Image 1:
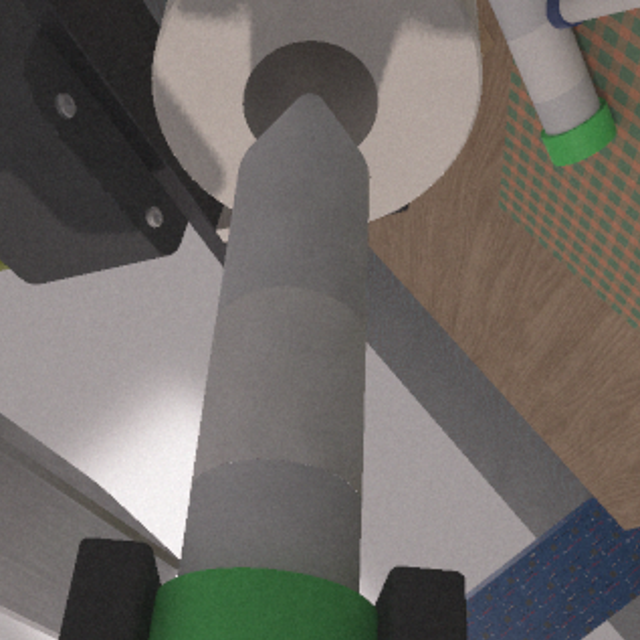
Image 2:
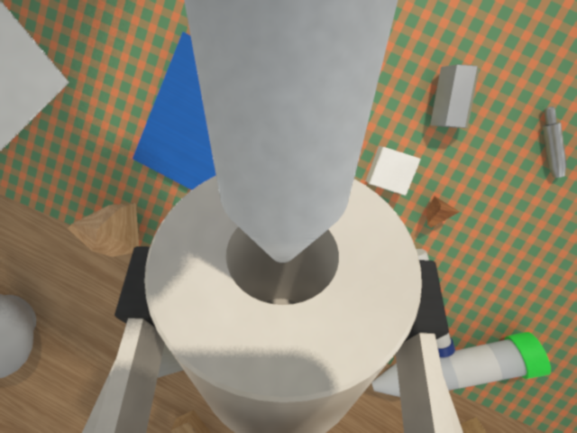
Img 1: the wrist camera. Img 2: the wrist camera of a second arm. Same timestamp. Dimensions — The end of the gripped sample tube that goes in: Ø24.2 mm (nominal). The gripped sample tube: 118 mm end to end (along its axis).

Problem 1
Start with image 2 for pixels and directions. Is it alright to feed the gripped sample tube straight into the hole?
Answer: Yes. It's lined up and straight, so push it straight in.
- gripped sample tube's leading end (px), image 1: (309, 107)
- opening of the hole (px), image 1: (309, 107)
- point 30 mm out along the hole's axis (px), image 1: (300, 214)
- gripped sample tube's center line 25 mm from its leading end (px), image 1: (302, 195)
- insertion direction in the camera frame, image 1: [0.10, -0.86, 0.49]
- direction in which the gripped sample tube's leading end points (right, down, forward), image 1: [0.10, -0.86, 0.49]
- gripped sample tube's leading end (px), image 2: (282, 251)
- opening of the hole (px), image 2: (282, 251)
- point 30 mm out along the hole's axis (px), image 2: (285, 154)
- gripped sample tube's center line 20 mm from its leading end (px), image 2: (284, 194)
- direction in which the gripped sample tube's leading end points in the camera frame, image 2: [-0.02, 0.64, 0.77]
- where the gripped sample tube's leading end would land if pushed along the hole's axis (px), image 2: (282, 251)
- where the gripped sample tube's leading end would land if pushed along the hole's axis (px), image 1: (309, 107)
